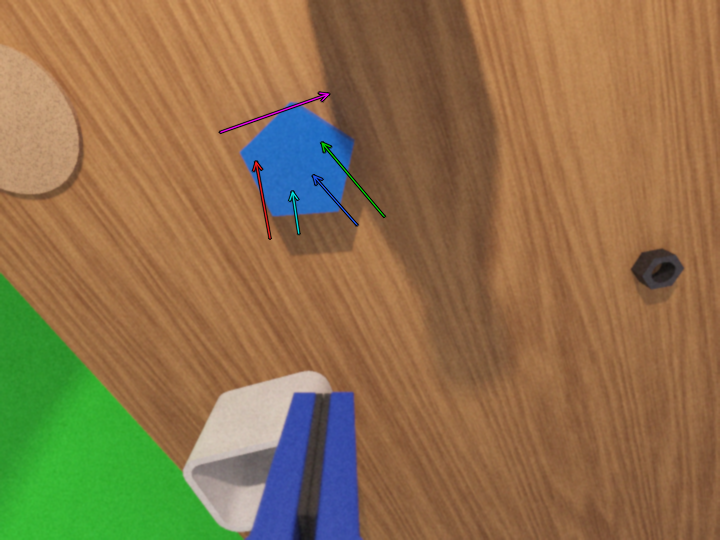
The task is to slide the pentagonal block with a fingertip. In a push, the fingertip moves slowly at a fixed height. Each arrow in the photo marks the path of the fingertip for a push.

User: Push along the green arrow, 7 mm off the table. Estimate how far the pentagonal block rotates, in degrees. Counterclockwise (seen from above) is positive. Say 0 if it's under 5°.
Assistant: 25
